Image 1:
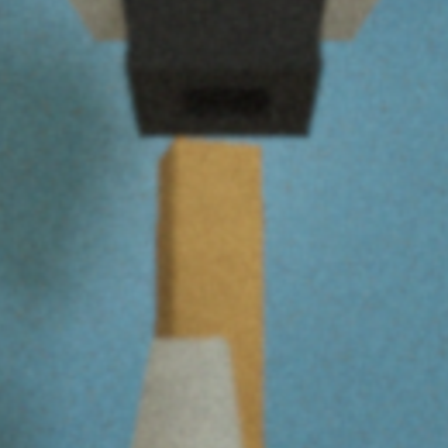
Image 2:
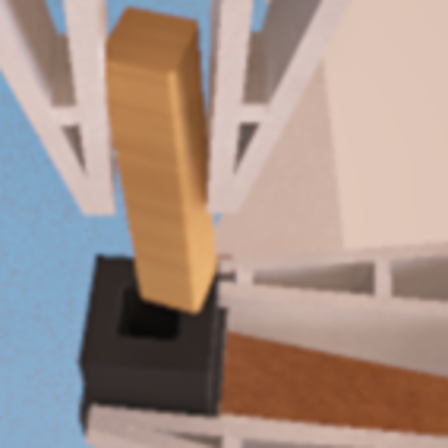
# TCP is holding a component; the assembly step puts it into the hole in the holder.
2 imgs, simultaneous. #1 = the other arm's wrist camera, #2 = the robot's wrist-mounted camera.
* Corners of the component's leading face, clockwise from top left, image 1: [174, 137], [264, 145], [239, 169], [155, 163]
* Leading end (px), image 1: [208, 154]
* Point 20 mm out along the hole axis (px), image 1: [223, 301]
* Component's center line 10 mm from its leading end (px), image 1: [207, 257]
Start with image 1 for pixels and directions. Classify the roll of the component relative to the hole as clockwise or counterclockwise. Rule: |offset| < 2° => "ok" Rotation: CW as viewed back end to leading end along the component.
Clockwise
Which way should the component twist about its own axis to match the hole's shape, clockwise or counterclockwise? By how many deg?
15° counterclockwise
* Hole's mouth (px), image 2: [150, 311]
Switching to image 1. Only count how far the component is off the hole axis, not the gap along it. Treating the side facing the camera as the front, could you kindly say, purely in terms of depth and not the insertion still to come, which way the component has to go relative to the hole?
Toward the back
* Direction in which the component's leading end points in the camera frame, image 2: [0.08, 0.59, 0.81]
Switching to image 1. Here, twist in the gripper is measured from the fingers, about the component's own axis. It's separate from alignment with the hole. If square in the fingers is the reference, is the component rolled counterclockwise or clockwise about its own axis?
Clockwise
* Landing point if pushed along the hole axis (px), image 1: [208, 90]
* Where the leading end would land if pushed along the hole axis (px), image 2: [180, 304]
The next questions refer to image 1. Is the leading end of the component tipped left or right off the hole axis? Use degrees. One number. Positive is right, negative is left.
0
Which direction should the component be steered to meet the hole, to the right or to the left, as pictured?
It should be steered to the right.
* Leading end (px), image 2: [179, 280]
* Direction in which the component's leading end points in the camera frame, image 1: [0.00, -0.93, 0.38]
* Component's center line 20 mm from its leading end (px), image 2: [168, 194]
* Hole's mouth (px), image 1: [223, 106]
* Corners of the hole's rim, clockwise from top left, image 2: [124, 283], [182, 287], [177, 339], [116, 334]
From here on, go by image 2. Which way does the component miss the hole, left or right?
right
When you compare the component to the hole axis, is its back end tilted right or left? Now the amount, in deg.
2° left
